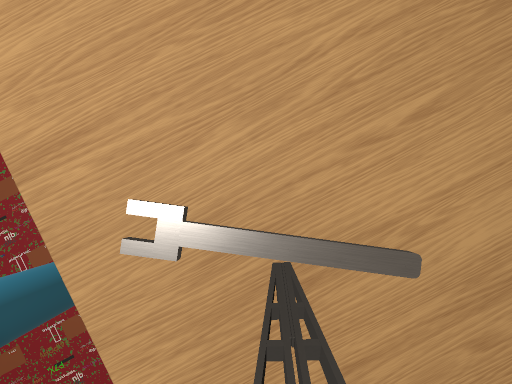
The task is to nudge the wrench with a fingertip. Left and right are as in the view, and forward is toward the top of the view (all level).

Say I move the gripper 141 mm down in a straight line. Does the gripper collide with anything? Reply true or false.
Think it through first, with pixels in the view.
Path of the gripper's tip: (281, 266) to (267, 231)
Height above the table: 141 mm to 0 mm
After 128 mm, a finger hits the wrench at (267, 235).
Answer: true
